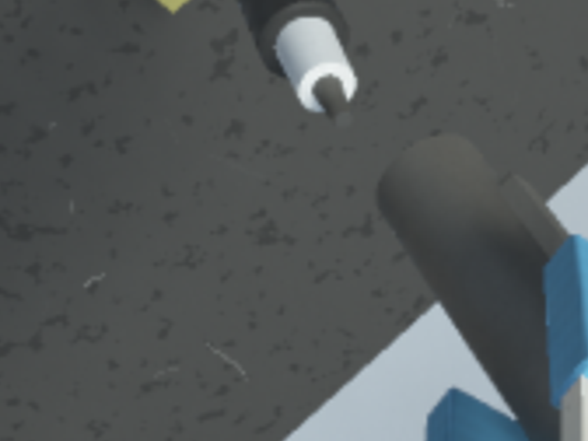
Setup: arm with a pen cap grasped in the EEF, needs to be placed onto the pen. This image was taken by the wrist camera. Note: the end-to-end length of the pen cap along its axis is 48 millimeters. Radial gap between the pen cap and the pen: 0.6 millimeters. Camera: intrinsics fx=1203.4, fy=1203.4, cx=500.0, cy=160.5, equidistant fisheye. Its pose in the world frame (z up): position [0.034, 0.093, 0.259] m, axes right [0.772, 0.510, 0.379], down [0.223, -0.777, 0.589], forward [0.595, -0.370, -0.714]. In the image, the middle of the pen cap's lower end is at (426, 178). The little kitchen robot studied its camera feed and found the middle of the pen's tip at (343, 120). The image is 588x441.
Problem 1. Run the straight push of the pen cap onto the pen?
No. Swing the pen cap's tail end 5° to the left and 7° nearer to the camera, pivoting on its leading end. Move the pen cap 5.9 mm to the left and 2.0 mm further from the camera. Then guide it straight on.
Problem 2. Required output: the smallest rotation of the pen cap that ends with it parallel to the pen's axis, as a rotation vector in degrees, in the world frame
[-1, -8, 0]
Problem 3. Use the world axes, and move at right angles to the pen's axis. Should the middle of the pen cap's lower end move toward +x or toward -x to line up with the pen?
-x
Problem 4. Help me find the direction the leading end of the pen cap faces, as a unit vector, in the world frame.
[-0.14, 0.01, -0.99]
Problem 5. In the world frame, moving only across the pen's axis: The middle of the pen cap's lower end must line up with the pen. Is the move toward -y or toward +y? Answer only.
-y
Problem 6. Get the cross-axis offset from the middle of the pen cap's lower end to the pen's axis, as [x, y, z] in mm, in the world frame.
[-2.1, -5.9, 0.0]
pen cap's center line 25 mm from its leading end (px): (530, 325)
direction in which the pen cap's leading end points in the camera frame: [-0.48, -0.62, 0.62]
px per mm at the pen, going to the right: 7.5
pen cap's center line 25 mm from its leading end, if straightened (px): (506, 320)
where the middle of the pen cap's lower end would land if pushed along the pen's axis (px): (376, 88)
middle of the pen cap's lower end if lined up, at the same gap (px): (389, 212)
